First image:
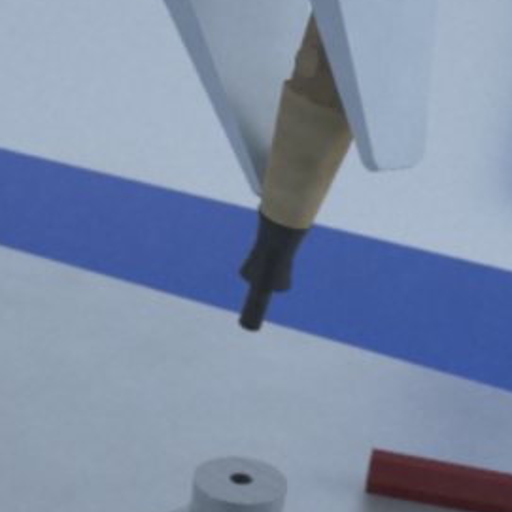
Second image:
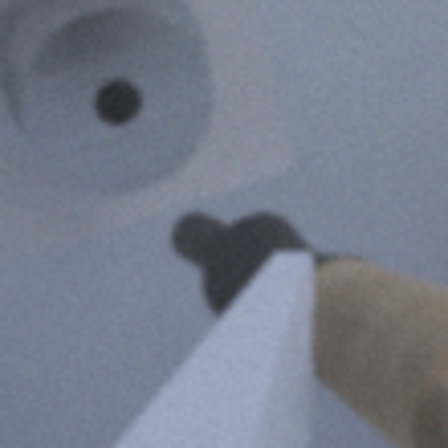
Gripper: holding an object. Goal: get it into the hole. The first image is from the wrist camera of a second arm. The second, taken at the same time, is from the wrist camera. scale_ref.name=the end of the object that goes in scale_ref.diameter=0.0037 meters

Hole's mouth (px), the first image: (240, 479)
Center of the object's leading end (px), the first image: (249, 325)
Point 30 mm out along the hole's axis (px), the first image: (265, 310)
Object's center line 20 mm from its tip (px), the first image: (288, 207)
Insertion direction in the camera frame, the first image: [-0.18, 0.92, 0.35]
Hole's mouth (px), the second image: (118, 102)
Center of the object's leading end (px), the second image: (192, 235)
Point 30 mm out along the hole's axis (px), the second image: (203, 212)
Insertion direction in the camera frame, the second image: [-0.35, -0.29, 0.89]
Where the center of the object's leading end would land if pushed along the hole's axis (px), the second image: (116, 131)
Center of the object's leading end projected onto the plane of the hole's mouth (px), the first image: (228, 481)
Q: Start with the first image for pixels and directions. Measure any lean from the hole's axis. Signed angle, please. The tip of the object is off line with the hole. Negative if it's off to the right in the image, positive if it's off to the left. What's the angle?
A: 9°
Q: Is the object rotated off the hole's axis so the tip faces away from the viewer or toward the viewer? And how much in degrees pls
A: Away, 13 degrees
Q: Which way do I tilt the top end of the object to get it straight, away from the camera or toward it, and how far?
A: Away from the camera, 13 degrees
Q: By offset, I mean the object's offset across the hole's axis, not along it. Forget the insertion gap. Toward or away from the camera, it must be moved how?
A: Away from the camera
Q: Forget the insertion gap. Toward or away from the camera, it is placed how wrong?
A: Too much toward the camera
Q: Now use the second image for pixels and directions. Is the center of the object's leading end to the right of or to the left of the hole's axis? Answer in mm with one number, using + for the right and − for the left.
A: -0.3
